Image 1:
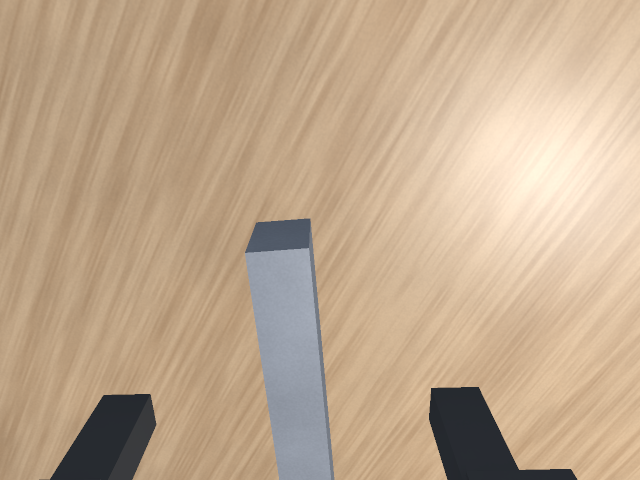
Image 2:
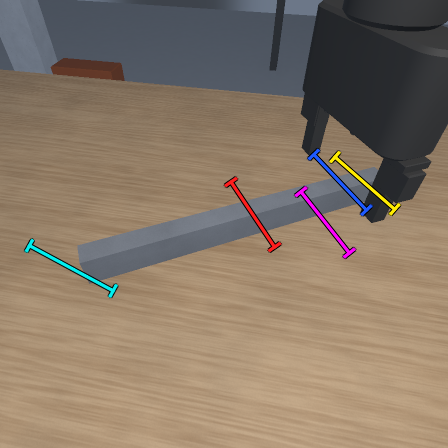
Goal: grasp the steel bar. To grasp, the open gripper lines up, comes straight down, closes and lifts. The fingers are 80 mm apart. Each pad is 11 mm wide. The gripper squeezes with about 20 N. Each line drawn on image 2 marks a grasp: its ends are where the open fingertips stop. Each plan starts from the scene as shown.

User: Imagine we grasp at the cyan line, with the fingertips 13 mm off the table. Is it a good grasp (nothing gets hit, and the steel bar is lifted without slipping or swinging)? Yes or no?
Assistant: No

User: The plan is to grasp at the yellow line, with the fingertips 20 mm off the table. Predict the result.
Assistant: It swings in the fingers, since they grip too far from its center of mass.

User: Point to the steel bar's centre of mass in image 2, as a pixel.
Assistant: (249, 218)
